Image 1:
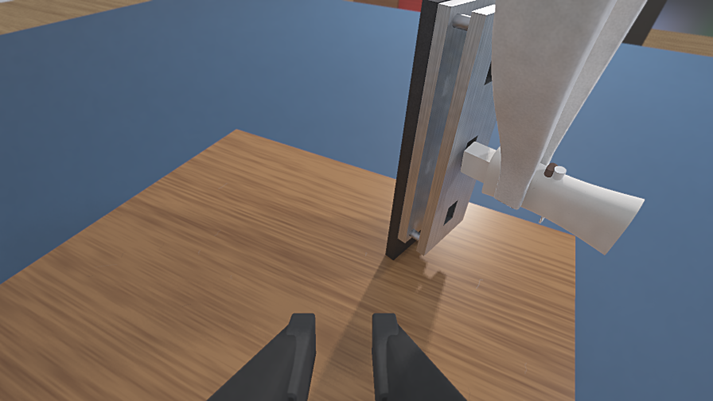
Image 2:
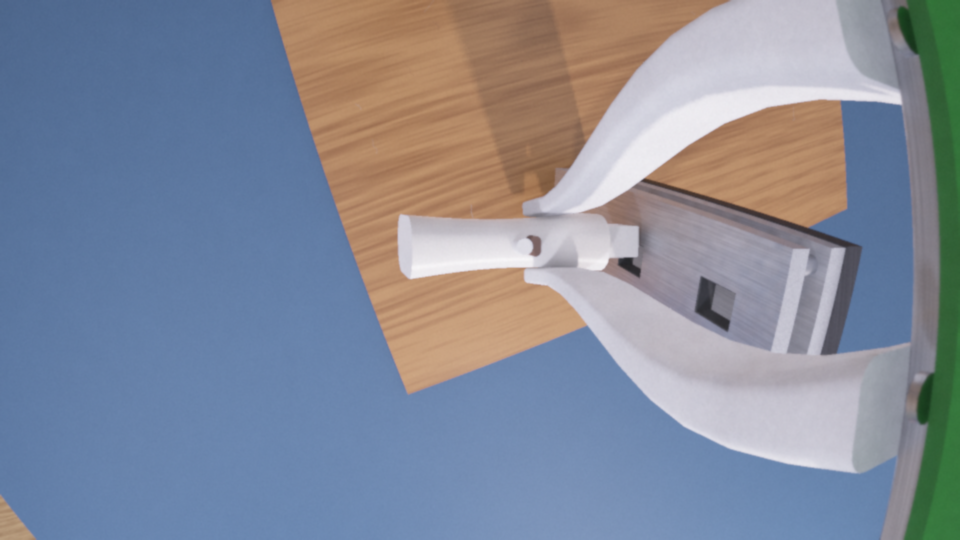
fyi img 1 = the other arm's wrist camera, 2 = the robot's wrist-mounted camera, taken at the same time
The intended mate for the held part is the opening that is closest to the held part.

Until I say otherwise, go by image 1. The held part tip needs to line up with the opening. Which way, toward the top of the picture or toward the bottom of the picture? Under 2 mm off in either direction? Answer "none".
up
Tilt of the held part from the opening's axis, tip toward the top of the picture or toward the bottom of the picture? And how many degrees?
down, 0.6 degrees
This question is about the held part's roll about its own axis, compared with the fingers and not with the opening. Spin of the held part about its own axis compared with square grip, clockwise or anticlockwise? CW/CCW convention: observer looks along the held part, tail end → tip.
clockwise
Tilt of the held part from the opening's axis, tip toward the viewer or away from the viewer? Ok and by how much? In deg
away, 0.4 degrees
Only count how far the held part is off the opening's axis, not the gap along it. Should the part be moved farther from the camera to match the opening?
Yes
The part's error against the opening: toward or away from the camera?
Toward
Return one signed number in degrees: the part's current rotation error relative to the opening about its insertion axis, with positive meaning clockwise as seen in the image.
-9.7
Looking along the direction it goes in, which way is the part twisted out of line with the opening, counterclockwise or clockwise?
It's twisted 9.7° counterclockwise out of line.
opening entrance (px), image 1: (469,151)
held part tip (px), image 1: (467,156)
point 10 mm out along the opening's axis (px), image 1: (487,159)
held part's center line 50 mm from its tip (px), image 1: (574,205)
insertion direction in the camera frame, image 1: [-0.72, -0.48, 0.50]
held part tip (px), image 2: (627,239)
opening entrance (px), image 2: (630,256)
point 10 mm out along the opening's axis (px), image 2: (602,257)
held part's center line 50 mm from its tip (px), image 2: (470,243)
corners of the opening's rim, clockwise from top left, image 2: (621,236), (643,247), (639,277), (618,264)
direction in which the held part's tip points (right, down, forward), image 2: [0.96, -0.04, 0.27]
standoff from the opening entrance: 2.0 mm
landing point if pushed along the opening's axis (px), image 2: (632,239)
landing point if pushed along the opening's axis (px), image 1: (463,154)
